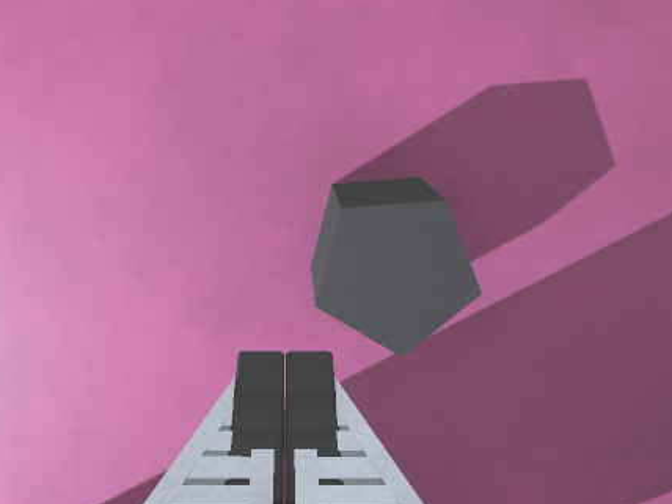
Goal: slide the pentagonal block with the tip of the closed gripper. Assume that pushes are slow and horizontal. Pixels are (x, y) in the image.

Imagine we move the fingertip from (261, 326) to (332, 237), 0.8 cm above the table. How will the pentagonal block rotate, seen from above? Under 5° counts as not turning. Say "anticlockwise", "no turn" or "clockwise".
clockwise
